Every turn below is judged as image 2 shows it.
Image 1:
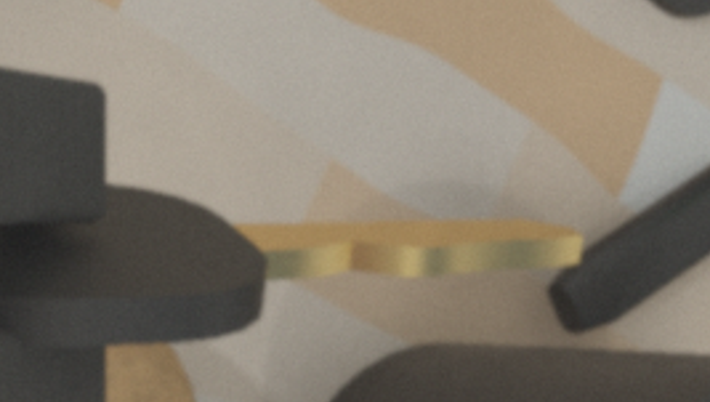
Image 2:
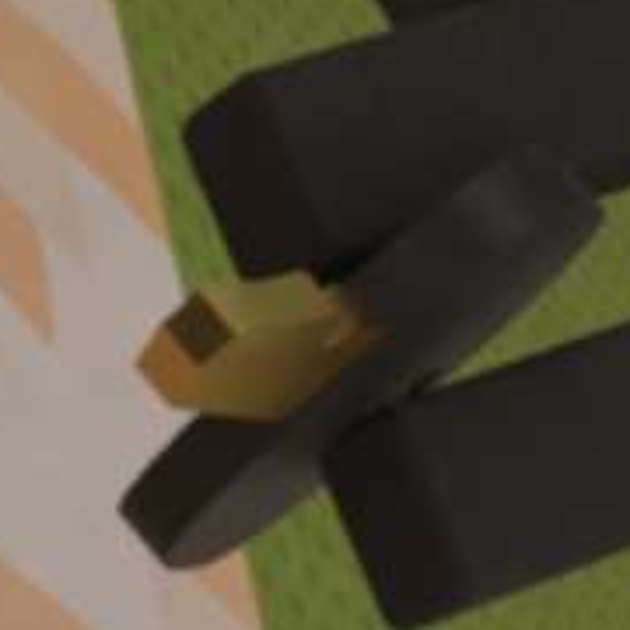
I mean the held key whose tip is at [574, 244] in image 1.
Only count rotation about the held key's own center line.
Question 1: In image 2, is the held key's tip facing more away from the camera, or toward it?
Toward
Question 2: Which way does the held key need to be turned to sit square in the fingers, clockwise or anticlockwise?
Clockwise
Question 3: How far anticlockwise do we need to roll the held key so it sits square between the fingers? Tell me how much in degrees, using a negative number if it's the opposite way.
-18
